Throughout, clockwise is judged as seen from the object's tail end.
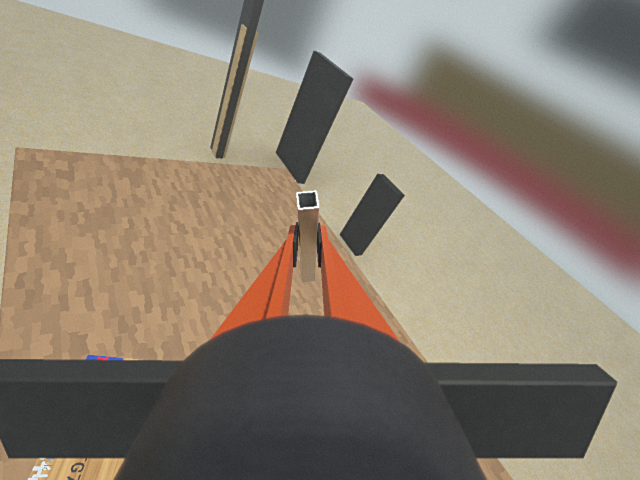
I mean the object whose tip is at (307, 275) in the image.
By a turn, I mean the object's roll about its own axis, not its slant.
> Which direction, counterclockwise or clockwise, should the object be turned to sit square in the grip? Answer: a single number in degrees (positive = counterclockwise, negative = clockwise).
-7
